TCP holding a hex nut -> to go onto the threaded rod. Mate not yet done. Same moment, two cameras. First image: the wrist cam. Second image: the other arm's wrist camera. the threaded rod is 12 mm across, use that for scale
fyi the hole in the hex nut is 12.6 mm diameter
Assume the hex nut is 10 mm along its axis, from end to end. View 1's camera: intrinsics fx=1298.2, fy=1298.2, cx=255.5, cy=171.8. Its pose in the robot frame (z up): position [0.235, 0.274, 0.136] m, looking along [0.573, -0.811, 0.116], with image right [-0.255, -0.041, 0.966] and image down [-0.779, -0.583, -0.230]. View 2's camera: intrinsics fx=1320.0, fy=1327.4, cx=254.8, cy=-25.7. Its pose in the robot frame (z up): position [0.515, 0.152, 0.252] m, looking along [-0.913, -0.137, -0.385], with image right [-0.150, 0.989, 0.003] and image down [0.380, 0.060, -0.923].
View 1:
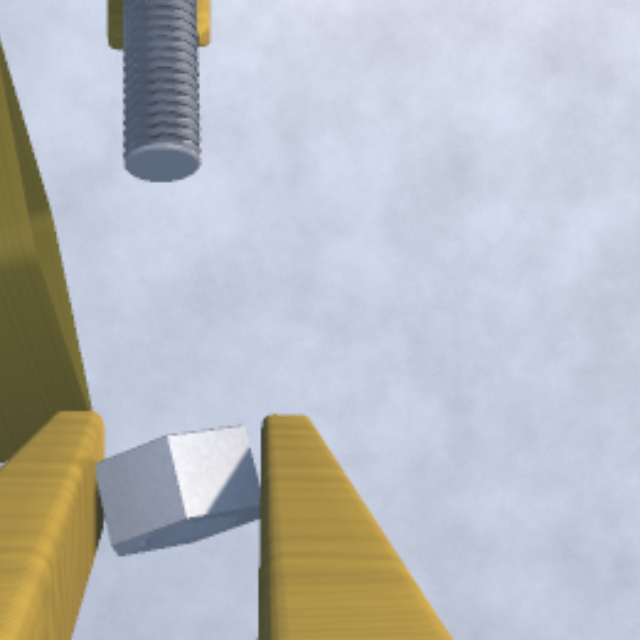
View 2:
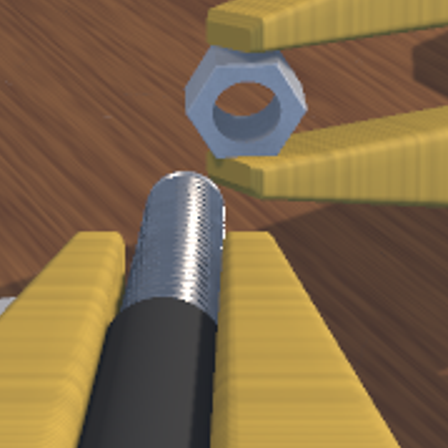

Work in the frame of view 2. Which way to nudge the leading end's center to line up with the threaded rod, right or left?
left
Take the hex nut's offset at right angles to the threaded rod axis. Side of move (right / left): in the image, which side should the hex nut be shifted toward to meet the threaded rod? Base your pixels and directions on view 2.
Left
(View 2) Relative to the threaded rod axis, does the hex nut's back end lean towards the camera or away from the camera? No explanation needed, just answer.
towards
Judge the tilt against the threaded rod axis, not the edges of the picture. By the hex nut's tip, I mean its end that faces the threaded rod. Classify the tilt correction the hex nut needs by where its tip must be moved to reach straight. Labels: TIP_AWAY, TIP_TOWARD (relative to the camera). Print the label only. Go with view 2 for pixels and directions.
TIP_TOWARD
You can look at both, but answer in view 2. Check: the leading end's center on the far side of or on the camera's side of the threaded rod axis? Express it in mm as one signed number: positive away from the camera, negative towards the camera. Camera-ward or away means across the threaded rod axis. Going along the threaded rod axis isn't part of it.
-2.0
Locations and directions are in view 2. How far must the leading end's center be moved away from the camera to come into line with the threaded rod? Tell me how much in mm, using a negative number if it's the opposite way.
2.0
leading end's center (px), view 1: [171, 452]
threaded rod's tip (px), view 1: [162, 165]
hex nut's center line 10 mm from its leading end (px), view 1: [189, 529]
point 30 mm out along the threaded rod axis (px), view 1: [164, 355]
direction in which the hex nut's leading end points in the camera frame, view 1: [-0.26, -0.89, 0.38]
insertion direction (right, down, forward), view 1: [-0.04, -0.89, 0.46]
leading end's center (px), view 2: [246, 112]
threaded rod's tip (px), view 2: [185, 208]
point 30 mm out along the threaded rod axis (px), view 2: [194, 146]
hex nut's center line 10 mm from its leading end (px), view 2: [243, 87]
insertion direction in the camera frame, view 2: [0.00, 0.18, -0.98]
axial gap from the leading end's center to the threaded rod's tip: 46.1 mm
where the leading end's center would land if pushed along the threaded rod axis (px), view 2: [244, 200]
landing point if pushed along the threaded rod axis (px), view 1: [166, 137]
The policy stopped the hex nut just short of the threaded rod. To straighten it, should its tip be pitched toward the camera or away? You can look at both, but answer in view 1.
Its tip should be pitched away from the camera.
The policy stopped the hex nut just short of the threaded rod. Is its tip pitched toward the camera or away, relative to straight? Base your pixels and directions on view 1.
Its tip is pitched toward the camera.
